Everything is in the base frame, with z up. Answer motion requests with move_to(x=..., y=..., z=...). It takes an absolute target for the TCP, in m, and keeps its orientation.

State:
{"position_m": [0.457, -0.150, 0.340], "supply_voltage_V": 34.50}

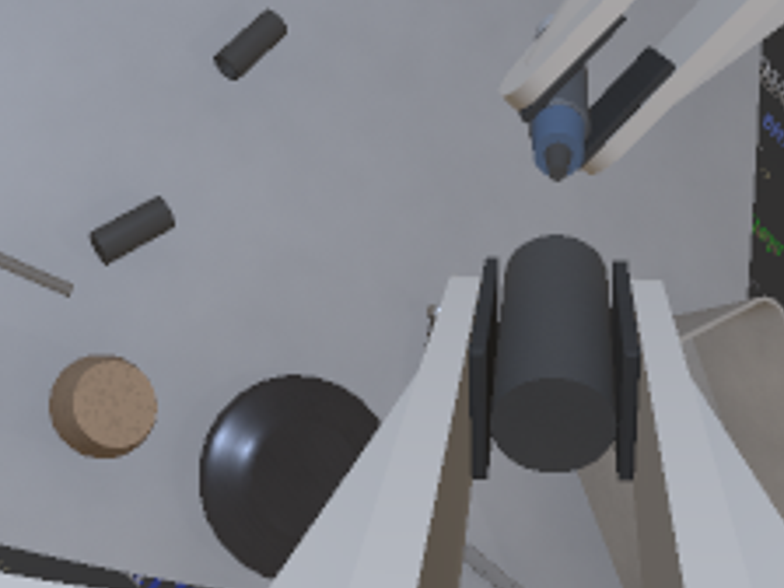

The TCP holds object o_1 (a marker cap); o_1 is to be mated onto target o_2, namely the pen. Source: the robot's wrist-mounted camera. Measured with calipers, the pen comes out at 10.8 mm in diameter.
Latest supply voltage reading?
34.50 V

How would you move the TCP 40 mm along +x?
move_to(x=0.497, y=-0.150, z=0.340)
